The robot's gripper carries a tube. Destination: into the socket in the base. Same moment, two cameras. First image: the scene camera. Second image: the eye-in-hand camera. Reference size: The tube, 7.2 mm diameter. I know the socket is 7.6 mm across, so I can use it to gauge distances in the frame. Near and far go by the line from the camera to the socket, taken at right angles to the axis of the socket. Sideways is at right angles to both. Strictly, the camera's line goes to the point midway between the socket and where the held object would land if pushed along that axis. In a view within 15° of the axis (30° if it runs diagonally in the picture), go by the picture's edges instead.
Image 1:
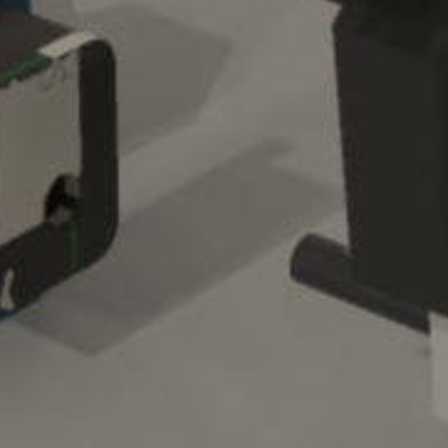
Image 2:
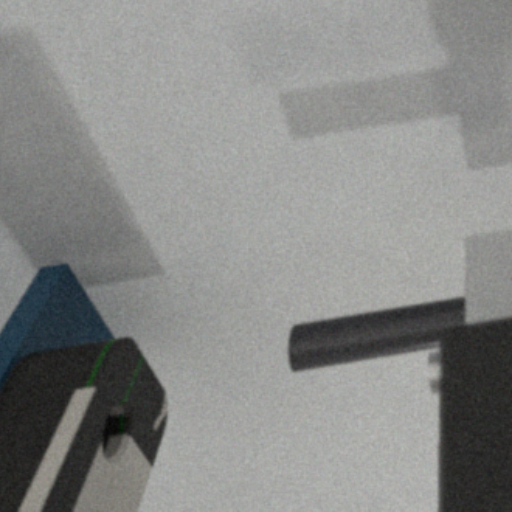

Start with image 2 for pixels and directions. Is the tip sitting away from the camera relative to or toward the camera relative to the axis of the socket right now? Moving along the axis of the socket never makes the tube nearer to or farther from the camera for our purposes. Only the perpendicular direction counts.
Toward
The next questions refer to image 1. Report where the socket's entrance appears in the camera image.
(65, 201)
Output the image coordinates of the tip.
(306, 257)
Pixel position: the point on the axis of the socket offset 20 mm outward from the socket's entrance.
(173, 245)
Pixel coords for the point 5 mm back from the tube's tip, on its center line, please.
(335, 269)
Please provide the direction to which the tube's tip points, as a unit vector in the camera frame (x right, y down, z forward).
[-0.69, -0.32, 0.66]
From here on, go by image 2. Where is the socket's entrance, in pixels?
(117, 430)
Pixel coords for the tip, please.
(294, 347)
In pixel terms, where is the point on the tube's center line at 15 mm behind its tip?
(381, 333)
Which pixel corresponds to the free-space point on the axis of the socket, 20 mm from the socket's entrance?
(232, 410)
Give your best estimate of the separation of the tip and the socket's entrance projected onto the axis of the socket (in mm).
33.6
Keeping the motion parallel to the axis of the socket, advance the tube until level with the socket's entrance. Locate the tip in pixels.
(96, 381)
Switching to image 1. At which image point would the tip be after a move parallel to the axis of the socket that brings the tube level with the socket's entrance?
(120, 183)
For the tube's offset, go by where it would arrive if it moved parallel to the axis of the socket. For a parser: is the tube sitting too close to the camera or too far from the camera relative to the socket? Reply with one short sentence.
It is too far from the camera.
